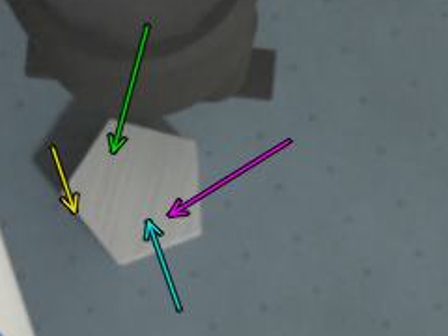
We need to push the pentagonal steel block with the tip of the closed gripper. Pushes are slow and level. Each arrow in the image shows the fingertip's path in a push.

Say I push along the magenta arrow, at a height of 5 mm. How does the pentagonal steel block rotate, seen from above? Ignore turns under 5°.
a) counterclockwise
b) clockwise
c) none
b

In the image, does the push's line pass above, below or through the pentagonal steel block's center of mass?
Below it

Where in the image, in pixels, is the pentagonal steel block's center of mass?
(139, 192)

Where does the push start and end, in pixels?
From (289, 140) to (170, 214)
